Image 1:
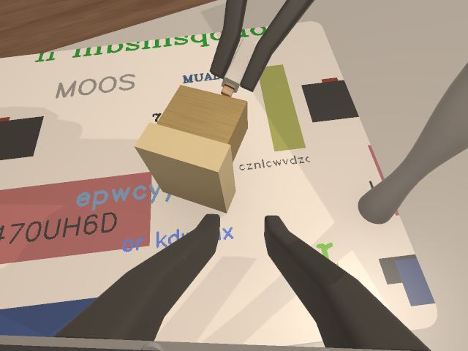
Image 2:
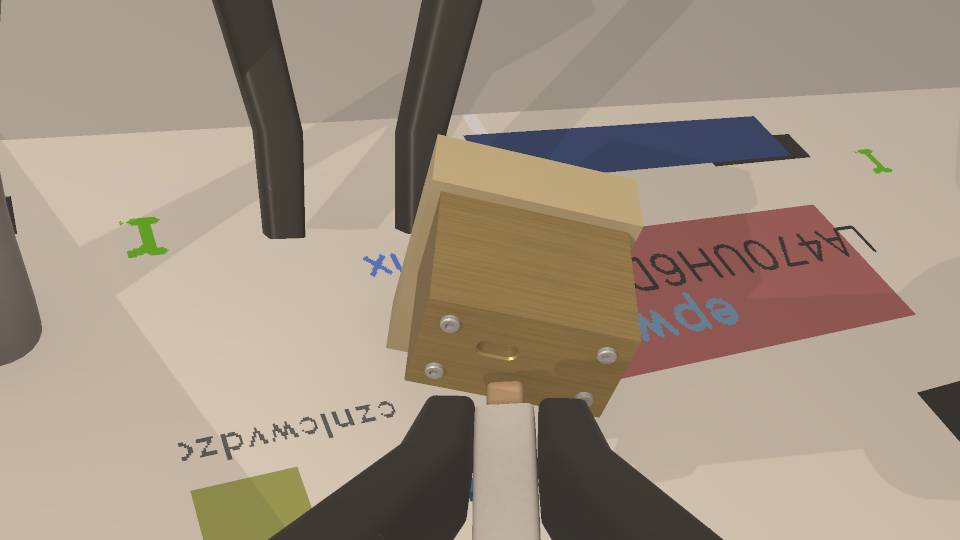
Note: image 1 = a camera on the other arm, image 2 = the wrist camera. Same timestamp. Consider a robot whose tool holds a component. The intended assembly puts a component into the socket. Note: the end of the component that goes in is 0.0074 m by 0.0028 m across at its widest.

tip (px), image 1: (225, 95)
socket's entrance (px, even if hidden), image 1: (222, 107)
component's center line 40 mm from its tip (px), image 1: (244, 53)
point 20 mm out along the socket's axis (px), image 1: (233, 85)
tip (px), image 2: (504, 386)
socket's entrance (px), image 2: (497, 350)
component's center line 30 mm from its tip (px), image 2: (506, 515)
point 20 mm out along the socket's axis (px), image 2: (494, 428)
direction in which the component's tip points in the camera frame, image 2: [0.01, -0.67, 0.74]
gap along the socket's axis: 0.0097 m
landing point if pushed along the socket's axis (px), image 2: (505, 350)
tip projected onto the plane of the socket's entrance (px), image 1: (220, 105)
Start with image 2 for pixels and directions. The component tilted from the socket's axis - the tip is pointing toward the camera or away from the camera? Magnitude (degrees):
away, 1 deg
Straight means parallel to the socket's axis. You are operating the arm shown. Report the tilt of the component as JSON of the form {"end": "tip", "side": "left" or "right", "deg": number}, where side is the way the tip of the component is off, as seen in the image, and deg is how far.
{"end": "tip", "side": "left", "deg": 2}
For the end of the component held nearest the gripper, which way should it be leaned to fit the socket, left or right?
left
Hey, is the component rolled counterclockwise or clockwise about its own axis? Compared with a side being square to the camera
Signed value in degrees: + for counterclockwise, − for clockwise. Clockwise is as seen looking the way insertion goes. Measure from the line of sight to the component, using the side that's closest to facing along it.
4
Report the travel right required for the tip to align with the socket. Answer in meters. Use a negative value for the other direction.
-0.0017
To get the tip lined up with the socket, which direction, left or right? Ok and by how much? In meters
left, 0.0017 m
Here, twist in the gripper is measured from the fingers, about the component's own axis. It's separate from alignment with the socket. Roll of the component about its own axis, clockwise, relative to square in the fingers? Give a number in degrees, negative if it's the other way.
-5
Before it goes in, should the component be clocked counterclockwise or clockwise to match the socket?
clockwise
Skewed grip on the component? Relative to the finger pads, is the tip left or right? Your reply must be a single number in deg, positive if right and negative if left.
-2
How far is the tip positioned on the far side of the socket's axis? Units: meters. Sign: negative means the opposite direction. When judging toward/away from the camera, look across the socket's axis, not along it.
-0.0003
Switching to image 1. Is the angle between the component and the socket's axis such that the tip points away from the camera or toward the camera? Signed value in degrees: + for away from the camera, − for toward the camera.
1
